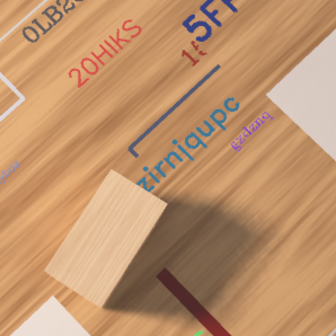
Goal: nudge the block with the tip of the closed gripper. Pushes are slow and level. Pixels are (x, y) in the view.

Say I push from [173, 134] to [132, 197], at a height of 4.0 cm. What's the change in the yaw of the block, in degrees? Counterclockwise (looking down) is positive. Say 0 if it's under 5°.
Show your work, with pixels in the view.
In the view, it goes mostly down.
The center of mass is at [106, 243].
The push's line passes through the center of mass.
Pushing down, through the center of mass, slides it with almost no turn.
Answer: 0
